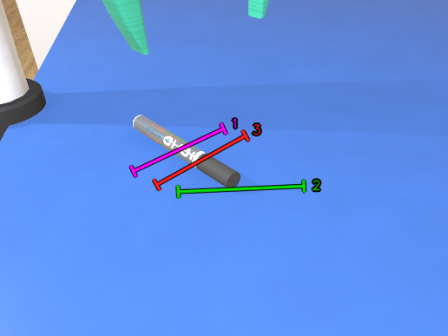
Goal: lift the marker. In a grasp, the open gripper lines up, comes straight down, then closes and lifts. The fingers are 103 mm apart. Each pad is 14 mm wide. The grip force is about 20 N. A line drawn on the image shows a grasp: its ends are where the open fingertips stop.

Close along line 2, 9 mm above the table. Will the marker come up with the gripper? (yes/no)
no
